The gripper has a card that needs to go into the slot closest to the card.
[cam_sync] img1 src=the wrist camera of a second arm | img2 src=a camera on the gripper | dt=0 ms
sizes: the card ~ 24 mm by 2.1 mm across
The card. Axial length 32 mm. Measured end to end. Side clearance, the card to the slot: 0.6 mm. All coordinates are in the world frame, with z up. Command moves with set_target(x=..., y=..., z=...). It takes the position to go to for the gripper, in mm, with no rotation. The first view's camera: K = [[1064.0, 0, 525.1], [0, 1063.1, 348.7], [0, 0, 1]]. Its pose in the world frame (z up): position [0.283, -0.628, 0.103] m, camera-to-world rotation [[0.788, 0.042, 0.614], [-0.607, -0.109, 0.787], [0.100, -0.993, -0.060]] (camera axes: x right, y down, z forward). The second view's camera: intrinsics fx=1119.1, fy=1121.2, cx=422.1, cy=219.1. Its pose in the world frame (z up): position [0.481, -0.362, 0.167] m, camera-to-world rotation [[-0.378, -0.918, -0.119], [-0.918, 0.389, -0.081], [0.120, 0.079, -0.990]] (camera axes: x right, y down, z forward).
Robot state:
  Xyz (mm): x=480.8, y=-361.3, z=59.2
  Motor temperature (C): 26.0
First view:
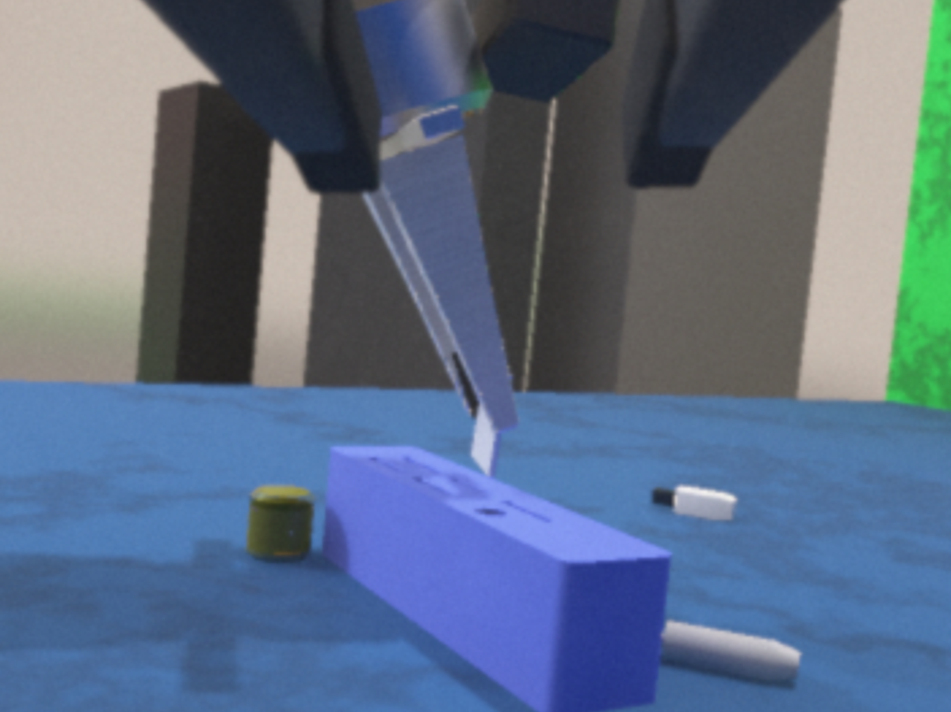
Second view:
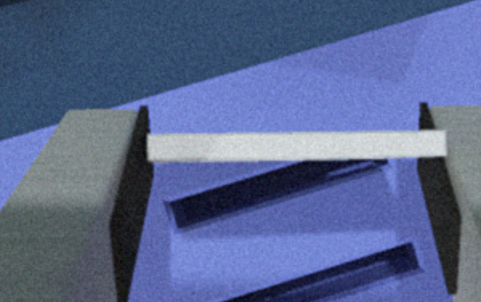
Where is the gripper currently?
x=480.8, y=-361.3, z=59.2
